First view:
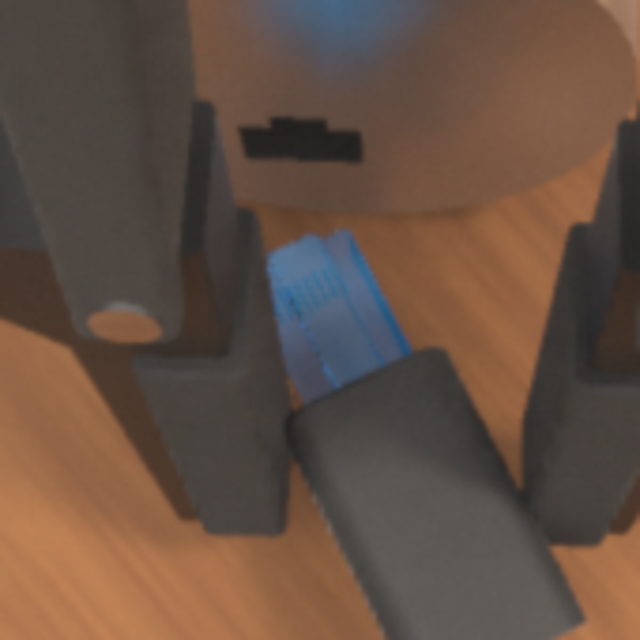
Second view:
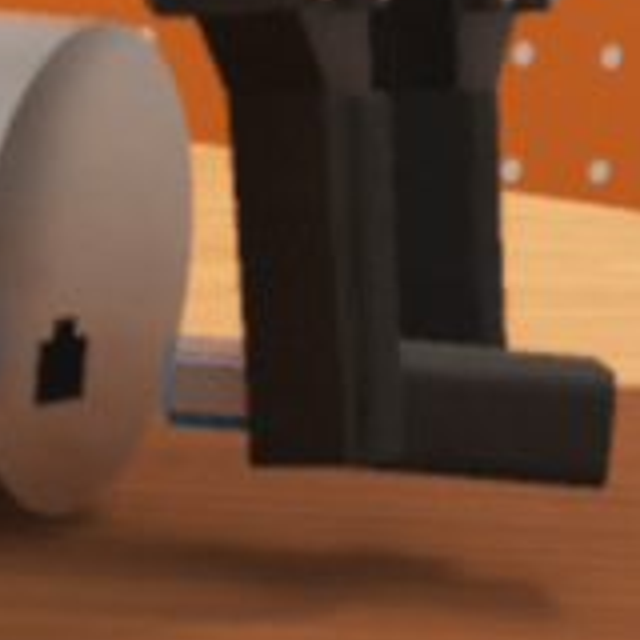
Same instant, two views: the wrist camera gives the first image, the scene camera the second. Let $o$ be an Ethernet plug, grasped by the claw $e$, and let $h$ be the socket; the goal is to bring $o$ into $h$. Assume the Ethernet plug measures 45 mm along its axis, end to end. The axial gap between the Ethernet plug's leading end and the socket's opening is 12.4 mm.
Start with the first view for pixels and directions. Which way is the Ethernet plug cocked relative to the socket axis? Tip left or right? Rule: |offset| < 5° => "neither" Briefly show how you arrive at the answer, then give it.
Tip at x=295, y=262
30 mm back along its center line: x=432, y=528
If it were straight, that would be at x=281, y=561
The difference has a component of 148.8 px right
At about 10.43 px/mm, that's 148.8 / 10.43 = 14.3 mm
Its rear end leans asin(14.3 / 30) = 28° that way, so its tip points left
=> Left
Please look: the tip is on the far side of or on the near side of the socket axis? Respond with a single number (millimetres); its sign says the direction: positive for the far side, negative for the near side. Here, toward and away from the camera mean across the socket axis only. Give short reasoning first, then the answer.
The first view: tip at x=295, y=262, socket at x=302, y=145
The second view: tip at x=166, y=387, socket at x=61, y=370
Let g be the gap along the axis, d the offset away from the first view's camera, and s the offset to the right in the first view
s ≈ -0.1 mm
In the first view it looks 11.3 mm out along the axis: 0.9 g + 0.43 d = 11.3
In the second view it looks 0.2 mm across the axis (down is positive): 1.0 d - 0.05 s = 0.2
Solving: g = 12.5 mm, d = 0.2 mm
=> 0.2
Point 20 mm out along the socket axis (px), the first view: x=293, y=335
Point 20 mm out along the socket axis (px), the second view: x=232, y=395
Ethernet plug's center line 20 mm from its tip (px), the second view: x=356, y=402
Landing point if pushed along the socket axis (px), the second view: x=60, y=371
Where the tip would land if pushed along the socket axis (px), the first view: x=301, y=145
